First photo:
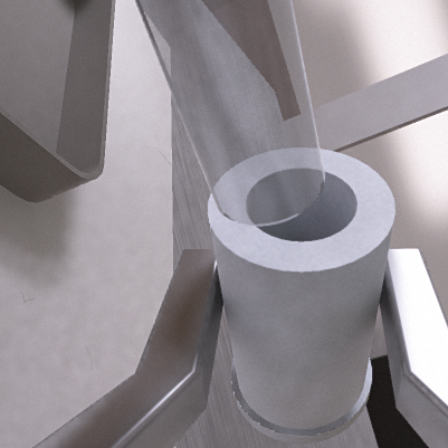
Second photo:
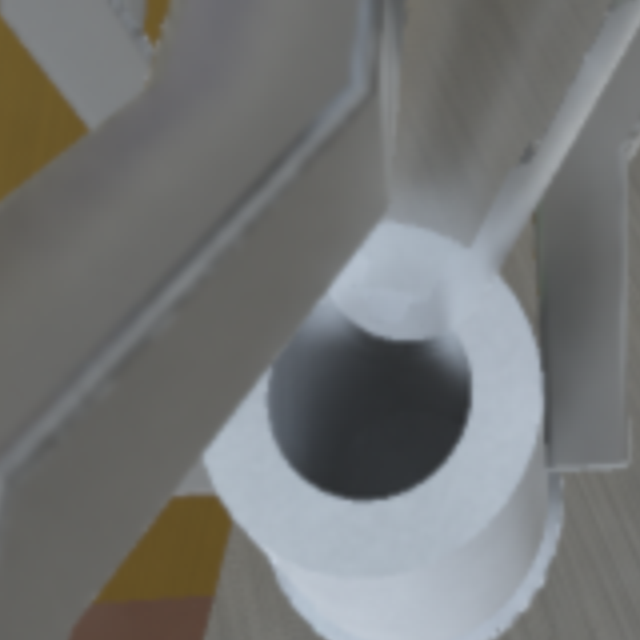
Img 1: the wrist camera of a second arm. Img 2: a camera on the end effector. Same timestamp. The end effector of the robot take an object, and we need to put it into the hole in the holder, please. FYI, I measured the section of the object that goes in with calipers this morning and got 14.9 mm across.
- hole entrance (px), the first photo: [301, 202]
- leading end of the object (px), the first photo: [271, 191]
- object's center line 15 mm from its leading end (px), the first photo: [240, 87]
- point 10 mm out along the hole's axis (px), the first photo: [301, 149]
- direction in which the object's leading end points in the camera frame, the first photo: [0.19, 0.66, 0.73]
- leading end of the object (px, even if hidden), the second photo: [406, 252]
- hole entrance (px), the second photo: [369, 392]
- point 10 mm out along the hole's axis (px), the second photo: [358, 363]
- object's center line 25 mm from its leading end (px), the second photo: [444, 157]
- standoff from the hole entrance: 10 mm
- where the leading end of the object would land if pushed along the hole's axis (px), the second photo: [414, 284]
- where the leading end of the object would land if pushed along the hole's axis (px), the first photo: [273, 242]
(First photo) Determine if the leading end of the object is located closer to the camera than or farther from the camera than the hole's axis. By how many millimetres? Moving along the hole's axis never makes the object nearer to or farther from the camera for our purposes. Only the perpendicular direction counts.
9 mm closer
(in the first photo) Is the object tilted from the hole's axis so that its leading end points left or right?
right
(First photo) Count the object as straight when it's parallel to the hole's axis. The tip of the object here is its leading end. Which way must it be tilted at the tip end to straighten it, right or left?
left
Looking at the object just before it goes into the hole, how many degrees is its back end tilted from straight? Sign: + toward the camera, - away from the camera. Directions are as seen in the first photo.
-2°
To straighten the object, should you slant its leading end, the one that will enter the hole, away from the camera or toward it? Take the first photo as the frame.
away
